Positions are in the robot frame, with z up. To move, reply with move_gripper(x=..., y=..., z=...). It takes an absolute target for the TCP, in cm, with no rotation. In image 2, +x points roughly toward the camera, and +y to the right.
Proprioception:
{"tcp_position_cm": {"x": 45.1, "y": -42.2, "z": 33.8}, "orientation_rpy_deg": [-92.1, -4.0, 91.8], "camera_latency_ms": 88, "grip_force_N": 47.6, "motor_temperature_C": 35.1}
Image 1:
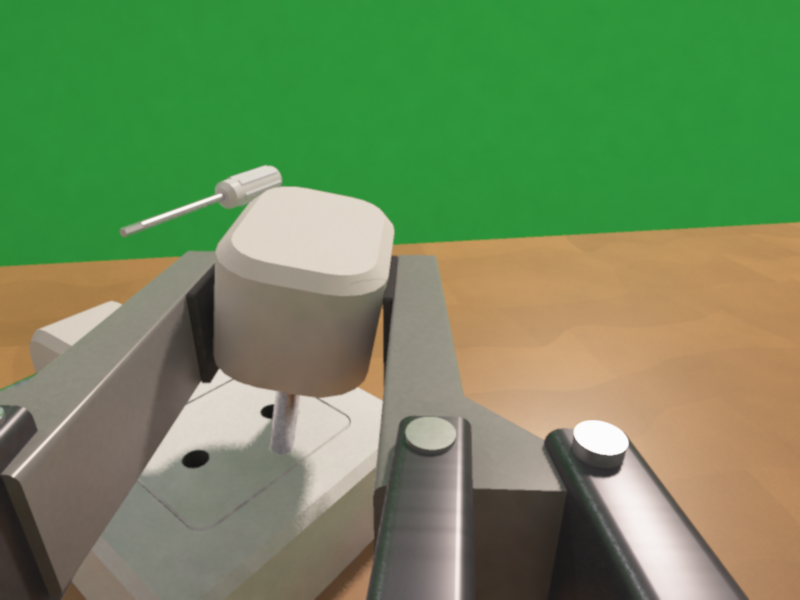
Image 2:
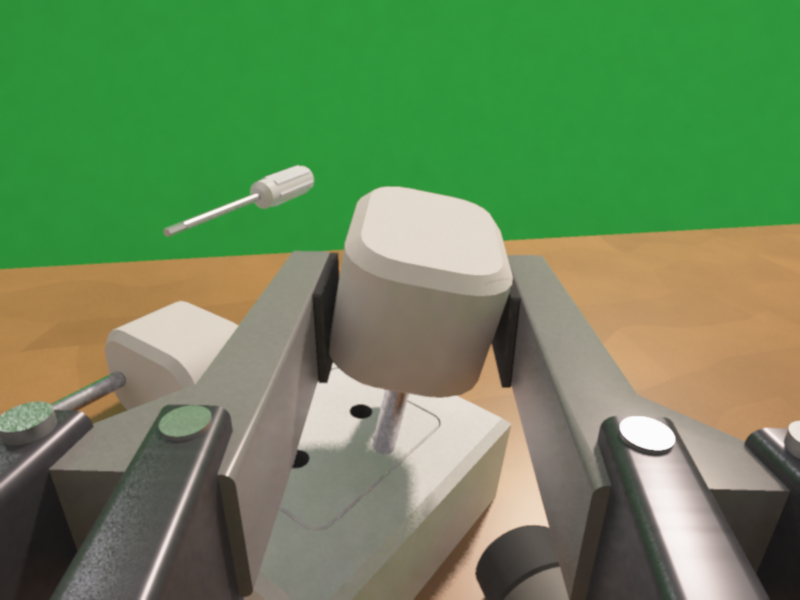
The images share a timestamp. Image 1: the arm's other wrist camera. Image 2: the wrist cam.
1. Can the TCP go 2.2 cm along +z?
move_gripper(x=45.1, y=-42.2, z=36.0)
